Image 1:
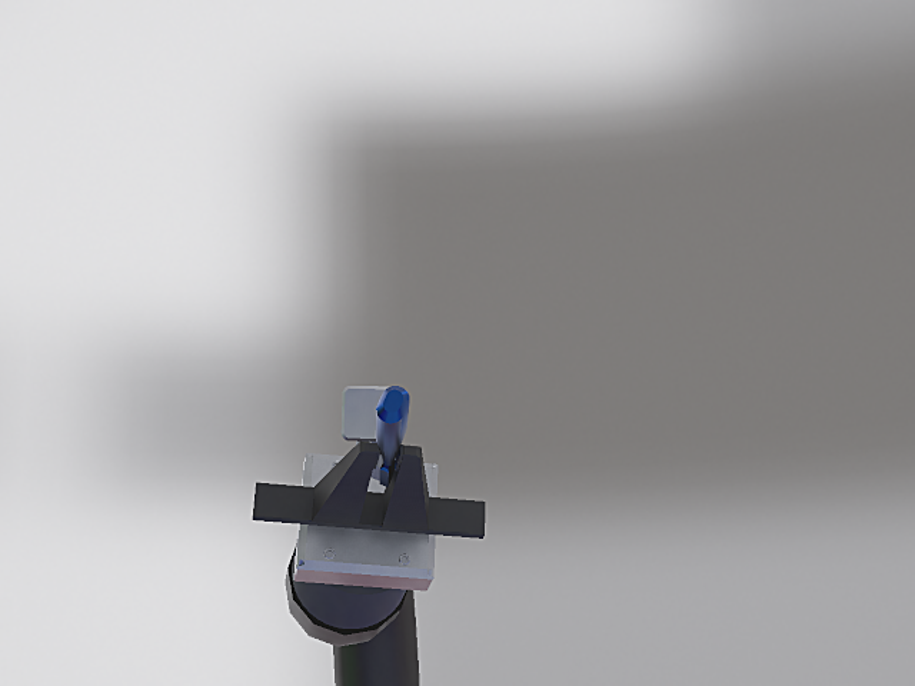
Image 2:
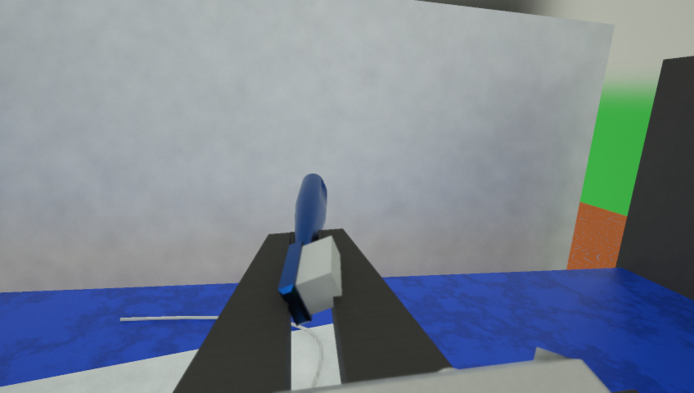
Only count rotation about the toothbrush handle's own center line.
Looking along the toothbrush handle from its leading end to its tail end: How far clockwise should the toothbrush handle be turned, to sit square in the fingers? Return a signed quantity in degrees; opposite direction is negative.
-19.7
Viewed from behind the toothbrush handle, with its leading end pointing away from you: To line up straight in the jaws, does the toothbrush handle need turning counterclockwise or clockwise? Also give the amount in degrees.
clockwise, 19.7°
